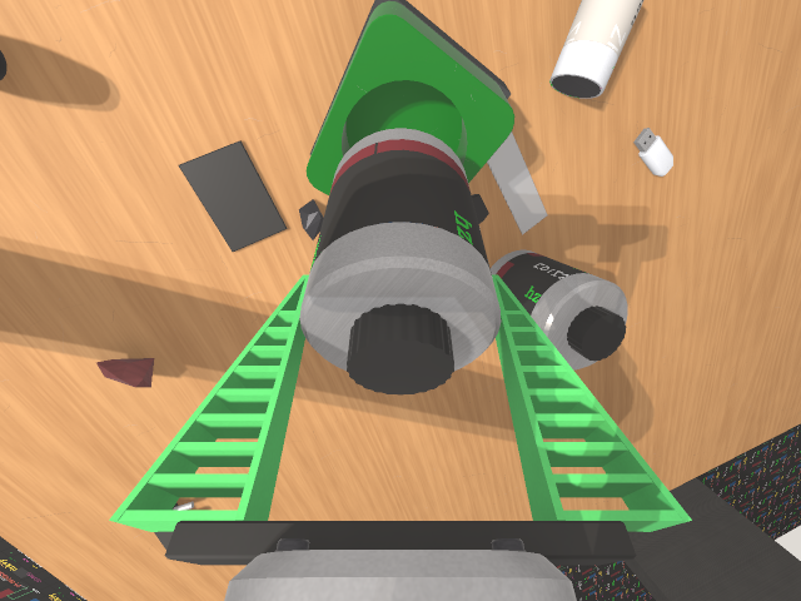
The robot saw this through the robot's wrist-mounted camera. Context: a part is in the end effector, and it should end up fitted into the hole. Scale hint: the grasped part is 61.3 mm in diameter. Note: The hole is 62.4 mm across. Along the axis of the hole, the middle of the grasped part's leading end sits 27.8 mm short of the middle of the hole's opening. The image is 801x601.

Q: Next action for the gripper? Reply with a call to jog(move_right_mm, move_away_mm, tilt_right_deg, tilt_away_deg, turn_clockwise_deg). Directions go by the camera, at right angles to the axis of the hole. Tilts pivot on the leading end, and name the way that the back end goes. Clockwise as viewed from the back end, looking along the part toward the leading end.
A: jog(2.0, -7.5, 0, 0, 0)
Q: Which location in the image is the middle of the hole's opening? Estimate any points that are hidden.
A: (404, 151)
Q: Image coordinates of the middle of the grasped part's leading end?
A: (400, 195)
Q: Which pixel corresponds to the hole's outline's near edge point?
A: (404, 80)
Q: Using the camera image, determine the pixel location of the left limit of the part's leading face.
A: (338, 196)
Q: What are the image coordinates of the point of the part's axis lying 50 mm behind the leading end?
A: (400, 270)
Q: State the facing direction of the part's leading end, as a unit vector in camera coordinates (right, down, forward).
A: [0.00, -0.75, 0.66]
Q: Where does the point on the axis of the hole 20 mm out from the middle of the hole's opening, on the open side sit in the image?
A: (404, 171)
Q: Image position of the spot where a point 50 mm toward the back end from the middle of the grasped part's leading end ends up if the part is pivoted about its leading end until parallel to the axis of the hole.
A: (400, 270)
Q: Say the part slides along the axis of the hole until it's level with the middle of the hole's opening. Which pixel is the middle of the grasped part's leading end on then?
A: (400, 166)
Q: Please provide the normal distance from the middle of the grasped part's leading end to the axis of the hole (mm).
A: 8 mm
